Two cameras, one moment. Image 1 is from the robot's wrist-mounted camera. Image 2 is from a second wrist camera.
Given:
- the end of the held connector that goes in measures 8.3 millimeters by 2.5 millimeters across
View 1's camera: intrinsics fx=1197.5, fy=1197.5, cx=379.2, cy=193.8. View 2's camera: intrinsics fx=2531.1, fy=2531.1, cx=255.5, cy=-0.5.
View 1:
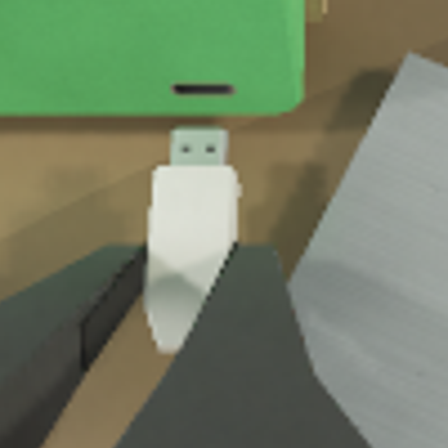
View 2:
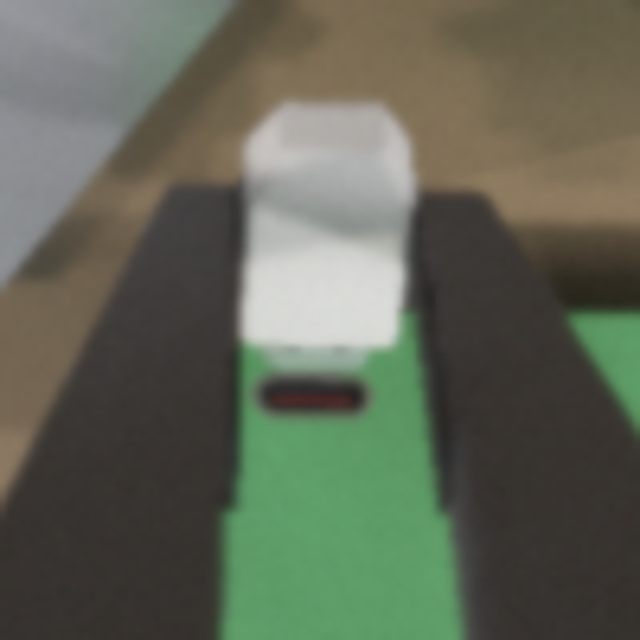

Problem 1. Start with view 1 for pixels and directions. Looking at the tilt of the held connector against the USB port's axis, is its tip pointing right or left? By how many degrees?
0 deg
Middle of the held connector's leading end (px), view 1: [200, 131]
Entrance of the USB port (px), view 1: [203, 89]
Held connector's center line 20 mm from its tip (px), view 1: [191, 258]
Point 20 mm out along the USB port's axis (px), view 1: [194, 212]
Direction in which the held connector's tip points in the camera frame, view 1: [0.00, -0.92, 0.40]
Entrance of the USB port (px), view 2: [312, 395]
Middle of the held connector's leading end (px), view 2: [315, 354]
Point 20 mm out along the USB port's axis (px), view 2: [321, 274]
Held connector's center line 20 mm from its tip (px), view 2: [325, 225]
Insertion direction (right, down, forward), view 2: [-0.02, 0.59, 0.81]
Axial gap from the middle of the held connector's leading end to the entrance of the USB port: 7.0 mm
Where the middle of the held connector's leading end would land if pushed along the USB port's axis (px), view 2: [312, 395]
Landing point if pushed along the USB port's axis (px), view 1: [203, 89]
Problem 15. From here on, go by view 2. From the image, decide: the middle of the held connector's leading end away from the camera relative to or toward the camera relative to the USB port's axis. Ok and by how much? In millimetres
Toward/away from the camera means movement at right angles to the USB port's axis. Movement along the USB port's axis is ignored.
0.0 mm
